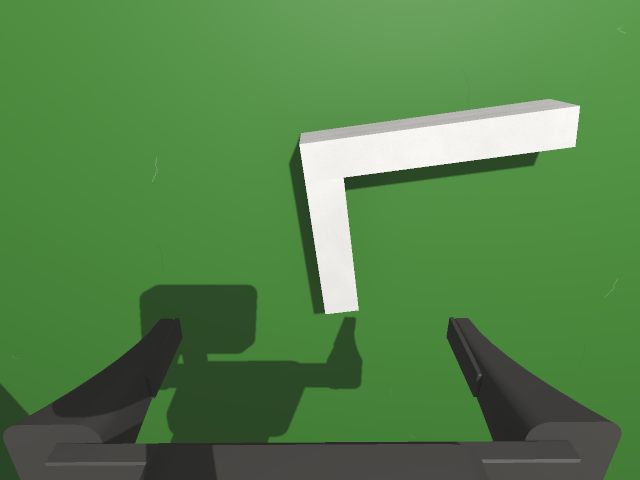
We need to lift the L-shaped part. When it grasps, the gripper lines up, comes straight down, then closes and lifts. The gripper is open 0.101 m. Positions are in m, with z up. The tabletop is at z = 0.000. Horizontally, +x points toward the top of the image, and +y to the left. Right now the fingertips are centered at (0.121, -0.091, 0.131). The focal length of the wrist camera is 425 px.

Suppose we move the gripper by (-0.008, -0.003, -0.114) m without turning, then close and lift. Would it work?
Yes.

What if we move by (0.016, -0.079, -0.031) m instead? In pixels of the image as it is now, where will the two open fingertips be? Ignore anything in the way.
(380, 252) and (613, 252)

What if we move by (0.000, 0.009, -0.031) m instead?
(181, 286) and (408, 285)

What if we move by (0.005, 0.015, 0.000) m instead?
(140, 317) and (410, 316)

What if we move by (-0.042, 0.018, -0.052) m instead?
(184, 334) and (375, 333)

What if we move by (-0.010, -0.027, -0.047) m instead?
(267, 286) and (472, 285)

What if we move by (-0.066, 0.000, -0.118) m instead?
(242, 303) and (387, 302)

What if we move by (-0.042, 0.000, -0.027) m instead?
(209, 366) and (420, 365)

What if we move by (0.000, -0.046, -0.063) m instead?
(305, 253) and (501, 252)
